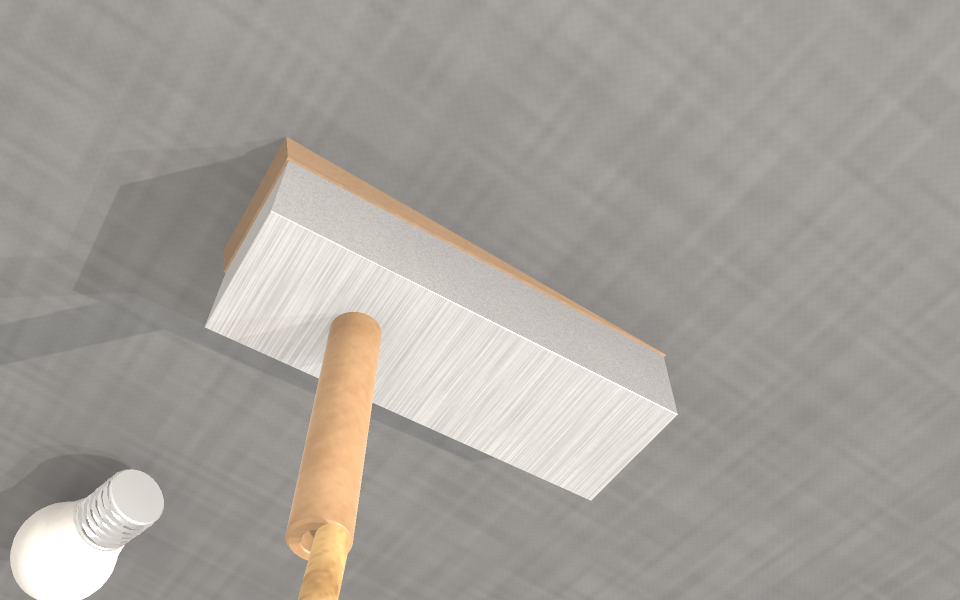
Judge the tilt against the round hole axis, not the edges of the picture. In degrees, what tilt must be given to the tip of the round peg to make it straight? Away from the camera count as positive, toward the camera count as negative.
-13°
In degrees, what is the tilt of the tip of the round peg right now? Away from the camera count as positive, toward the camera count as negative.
+13°
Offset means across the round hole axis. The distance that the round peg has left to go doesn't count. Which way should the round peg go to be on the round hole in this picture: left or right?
left
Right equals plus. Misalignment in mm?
1.5 mm
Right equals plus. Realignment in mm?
-1.5 mm
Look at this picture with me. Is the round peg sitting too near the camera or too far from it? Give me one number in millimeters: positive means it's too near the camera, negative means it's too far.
+3.4 mm
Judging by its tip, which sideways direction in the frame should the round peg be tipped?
Left
